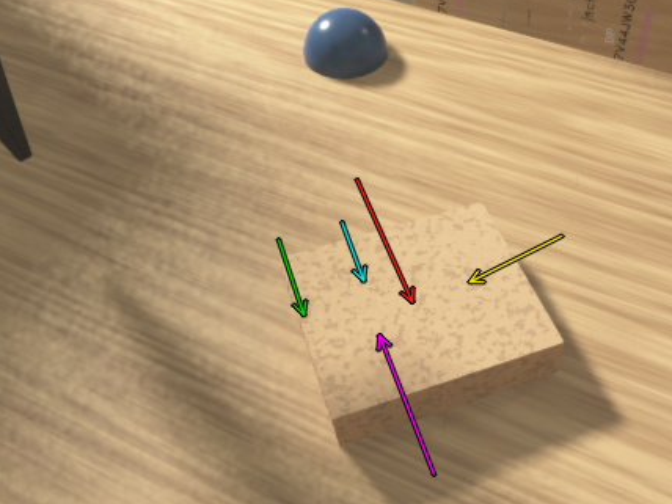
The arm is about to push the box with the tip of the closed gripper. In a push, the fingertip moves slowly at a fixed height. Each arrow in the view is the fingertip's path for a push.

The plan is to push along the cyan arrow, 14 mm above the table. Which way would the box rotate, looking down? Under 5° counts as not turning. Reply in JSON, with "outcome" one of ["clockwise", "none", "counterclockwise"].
{"outcome": "counterclockwise"}
